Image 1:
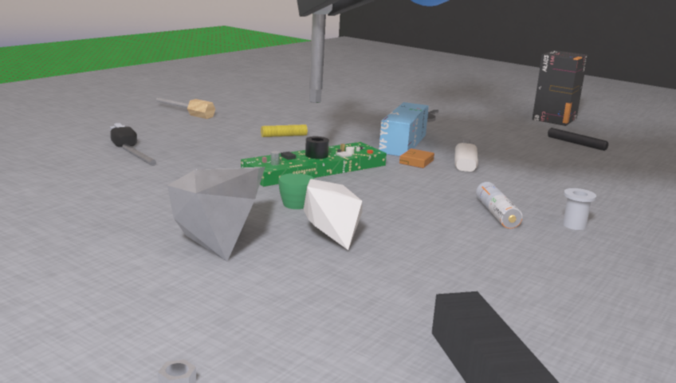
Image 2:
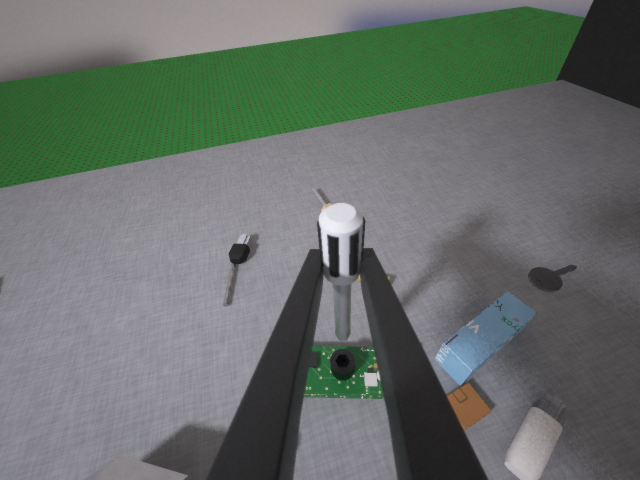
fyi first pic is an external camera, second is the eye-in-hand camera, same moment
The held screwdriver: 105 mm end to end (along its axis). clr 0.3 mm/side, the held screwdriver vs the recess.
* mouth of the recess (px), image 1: (317, 139)
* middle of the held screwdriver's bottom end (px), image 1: (315, 101)
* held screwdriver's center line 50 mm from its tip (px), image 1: (318, 33)
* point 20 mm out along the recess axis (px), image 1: (318, 113)
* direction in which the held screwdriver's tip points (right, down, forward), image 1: [-0.06, 0.94, 0.34]
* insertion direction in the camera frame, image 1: [-0.06, 0.94, 0.34]
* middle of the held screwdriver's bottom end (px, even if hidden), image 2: (342, 334)
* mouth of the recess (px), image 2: (342, 360)
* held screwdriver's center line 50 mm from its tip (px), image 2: (342, 290)
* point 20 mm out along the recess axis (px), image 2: (342, 348)
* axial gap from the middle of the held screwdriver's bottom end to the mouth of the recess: 27.6 mm
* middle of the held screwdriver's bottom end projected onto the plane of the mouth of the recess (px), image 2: (343, 352)
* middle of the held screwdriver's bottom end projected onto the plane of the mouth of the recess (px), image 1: (313, 137)
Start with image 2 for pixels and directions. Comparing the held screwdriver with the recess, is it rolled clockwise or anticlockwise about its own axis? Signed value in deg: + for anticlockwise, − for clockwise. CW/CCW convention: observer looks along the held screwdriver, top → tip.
0
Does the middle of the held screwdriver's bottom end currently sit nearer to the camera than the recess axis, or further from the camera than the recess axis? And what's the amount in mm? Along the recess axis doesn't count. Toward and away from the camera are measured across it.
further, 6.1 mm
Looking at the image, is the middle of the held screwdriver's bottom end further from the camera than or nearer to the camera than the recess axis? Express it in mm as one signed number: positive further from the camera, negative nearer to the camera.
6.1
